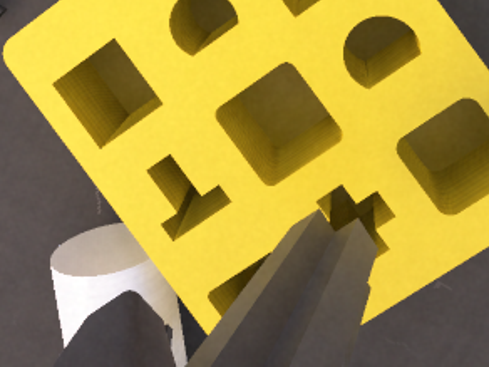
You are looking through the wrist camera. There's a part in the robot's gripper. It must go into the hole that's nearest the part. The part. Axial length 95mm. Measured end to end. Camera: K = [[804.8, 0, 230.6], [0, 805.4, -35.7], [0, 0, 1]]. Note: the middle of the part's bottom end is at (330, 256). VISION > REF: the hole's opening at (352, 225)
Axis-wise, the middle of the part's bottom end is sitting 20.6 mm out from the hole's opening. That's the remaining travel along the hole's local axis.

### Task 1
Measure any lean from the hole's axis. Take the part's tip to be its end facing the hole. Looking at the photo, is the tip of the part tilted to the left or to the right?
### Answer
To the right.

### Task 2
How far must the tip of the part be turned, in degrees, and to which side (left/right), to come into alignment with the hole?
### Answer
7.5 degrees, left

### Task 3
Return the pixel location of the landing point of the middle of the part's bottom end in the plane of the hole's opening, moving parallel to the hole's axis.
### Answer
(331, 214)

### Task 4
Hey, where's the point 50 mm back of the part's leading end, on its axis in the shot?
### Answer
(281, 355)

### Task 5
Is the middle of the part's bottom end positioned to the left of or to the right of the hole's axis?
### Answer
left

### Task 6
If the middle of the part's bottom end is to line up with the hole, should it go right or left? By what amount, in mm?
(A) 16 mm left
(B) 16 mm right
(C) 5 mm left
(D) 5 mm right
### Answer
D

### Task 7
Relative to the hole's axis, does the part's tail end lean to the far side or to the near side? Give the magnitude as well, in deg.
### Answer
near side, 10.3°

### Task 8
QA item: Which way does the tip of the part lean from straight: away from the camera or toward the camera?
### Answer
The tip leans 10.3° away from the camera.

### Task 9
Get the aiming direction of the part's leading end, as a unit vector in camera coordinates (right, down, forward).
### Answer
[0.26, 0.06, 0.96]

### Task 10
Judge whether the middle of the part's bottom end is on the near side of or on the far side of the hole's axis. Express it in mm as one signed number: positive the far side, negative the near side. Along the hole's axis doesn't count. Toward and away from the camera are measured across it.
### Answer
-3

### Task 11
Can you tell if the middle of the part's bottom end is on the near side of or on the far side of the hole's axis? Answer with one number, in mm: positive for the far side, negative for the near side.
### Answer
-3
